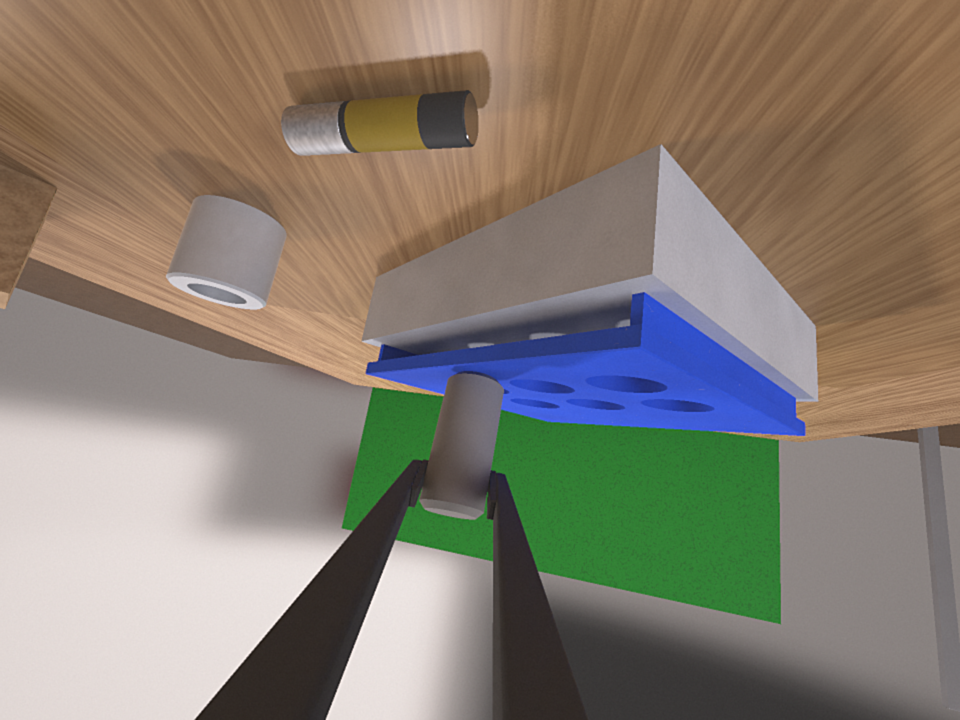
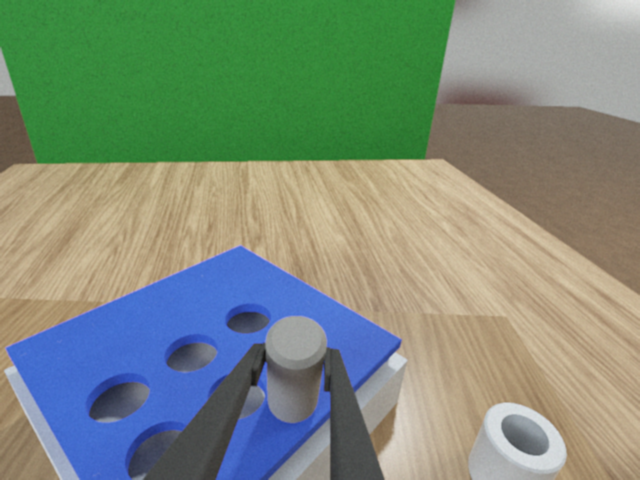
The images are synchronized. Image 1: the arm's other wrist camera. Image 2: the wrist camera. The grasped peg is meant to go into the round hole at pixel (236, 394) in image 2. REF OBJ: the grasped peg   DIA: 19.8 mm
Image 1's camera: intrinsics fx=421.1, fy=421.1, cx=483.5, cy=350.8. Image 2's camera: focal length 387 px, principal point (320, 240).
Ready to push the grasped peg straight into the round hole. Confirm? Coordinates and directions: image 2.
No. Tilt the grasped peg's rear end 13° to the far side, pivoting on its tip. Shift the grasped peg 22.1 mm left and 6.2 mm to the far side. Then guide it straight in.
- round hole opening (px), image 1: (541, 386)
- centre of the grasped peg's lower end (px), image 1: (476, 381)
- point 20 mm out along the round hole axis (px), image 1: (534, 444)
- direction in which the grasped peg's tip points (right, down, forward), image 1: [0.17, -0.87, 0.45]
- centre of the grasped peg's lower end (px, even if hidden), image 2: (292, 399)
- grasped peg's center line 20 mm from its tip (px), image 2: (294, 374)
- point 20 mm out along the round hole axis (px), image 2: (233, 358)
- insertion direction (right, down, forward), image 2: [-0.05, 0.87, 0.49]
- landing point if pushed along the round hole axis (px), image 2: (292, 402)
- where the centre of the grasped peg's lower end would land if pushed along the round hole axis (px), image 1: (477, 375)
